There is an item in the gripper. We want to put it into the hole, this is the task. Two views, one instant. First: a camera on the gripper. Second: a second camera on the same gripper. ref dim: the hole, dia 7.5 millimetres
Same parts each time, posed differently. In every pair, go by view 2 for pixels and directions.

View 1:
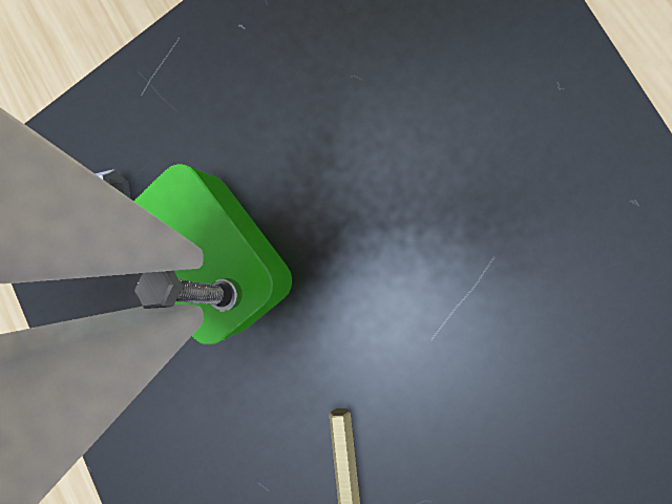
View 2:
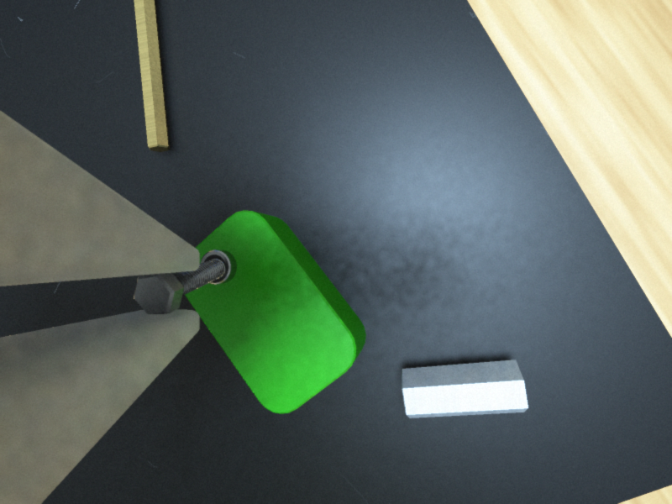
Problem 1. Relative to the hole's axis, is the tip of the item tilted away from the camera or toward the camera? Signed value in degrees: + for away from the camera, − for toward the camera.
0.0
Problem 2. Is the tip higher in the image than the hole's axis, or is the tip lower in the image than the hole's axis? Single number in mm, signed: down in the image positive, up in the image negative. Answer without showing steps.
0.4
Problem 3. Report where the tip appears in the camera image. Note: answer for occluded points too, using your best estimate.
[216, 268]
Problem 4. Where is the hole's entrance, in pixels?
[214, 267]
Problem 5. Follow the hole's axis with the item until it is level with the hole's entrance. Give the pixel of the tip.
[218, 268]

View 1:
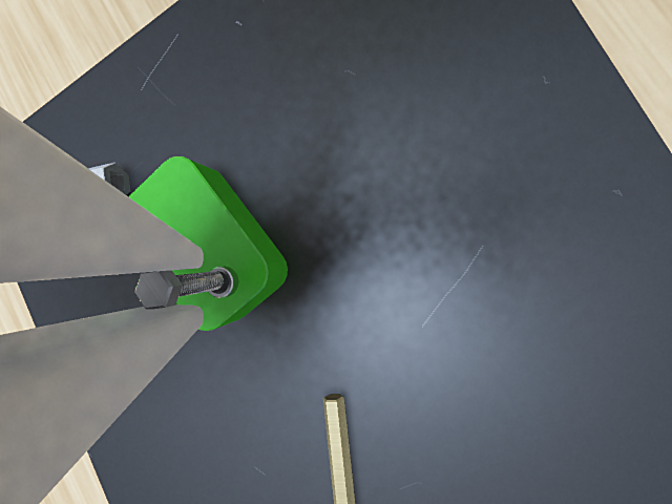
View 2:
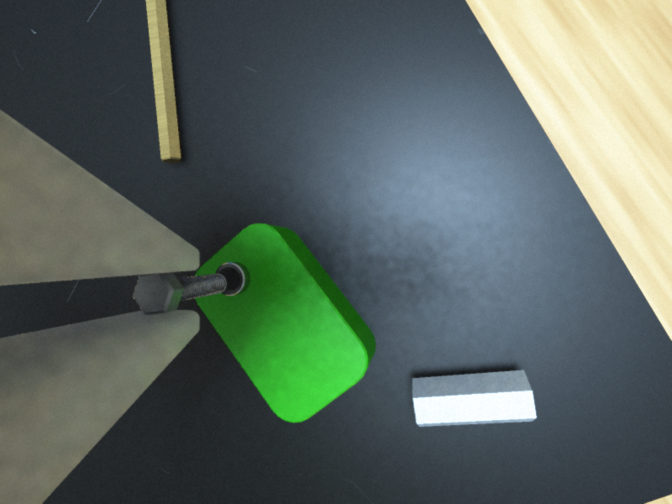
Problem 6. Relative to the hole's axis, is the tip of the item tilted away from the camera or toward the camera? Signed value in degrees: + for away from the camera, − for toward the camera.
0.0
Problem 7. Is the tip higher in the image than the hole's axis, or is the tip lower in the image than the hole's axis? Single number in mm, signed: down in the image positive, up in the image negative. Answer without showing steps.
0.8
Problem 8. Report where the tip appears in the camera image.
[218, 283]
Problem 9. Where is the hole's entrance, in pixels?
[228, 279]
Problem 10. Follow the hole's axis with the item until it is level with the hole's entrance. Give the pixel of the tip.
[224, 282]

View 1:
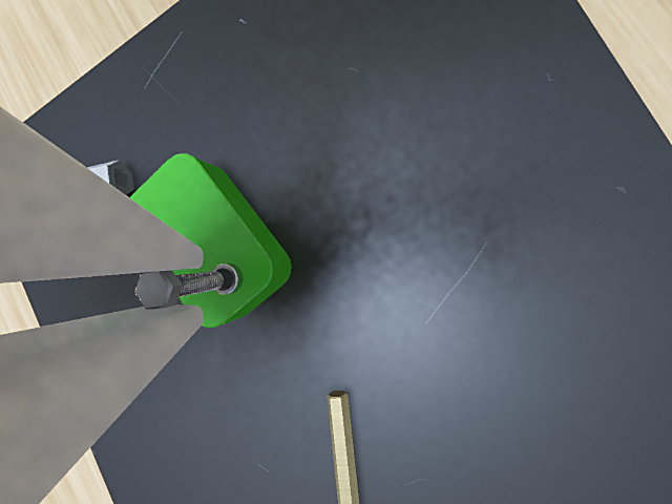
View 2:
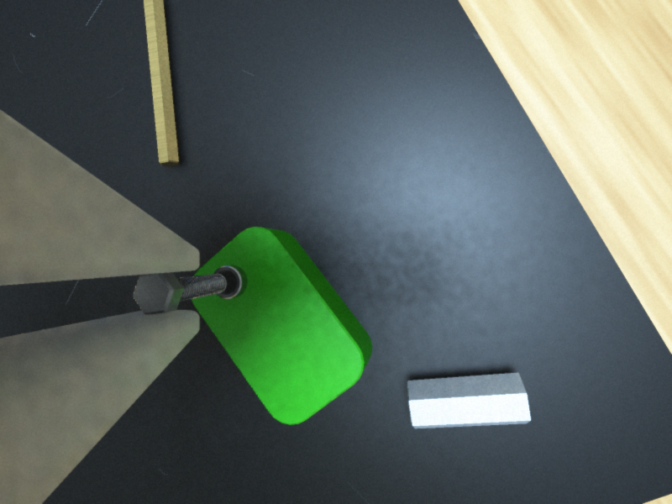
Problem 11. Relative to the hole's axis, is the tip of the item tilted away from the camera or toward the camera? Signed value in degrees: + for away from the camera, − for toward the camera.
0.0
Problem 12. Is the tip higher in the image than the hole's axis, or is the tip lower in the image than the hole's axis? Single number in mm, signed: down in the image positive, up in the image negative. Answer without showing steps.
0.0
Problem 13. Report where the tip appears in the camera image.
[218, 283]
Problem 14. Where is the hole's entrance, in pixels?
[225, 282]
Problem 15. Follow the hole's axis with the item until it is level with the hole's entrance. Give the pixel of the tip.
[225, 282]
